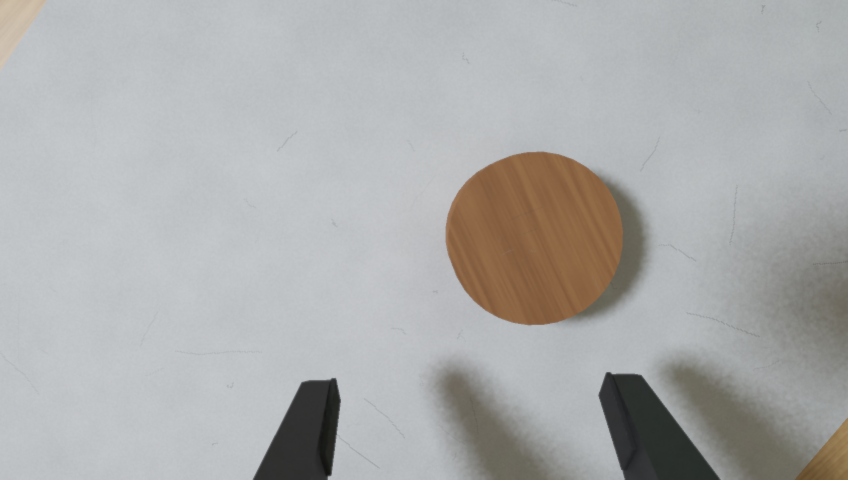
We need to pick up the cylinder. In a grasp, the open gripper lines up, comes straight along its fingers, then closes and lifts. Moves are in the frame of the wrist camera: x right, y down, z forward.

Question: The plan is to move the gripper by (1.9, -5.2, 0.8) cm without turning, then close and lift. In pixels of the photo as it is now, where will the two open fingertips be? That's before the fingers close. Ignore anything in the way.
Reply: (418, 176) and (664, 171)

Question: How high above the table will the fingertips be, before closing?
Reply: 3.1 cm

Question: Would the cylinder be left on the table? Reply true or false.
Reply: true

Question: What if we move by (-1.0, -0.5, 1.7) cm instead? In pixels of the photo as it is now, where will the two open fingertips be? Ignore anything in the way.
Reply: (313, 351) and (545, 347)

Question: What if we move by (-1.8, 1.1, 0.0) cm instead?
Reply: (264, 435) and (527, 429)
